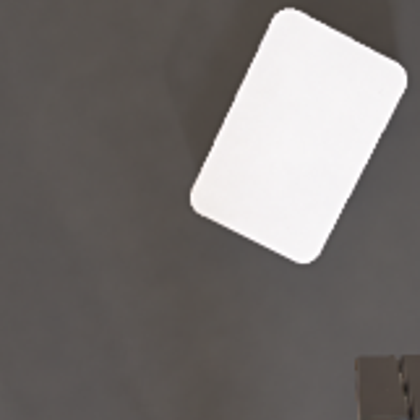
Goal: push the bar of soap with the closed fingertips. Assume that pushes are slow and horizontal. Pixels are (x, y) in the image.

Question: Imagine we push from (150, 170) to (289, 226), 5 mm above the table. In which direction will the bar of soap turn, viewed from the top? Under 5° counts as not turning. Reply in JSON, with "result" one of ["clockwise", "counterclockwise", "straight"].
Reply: {"result": "counterclockwise"}

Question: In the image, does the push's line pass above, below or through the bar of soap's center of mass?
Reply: Below it

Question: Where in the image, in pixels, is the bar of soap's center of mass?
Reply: (298, 138)
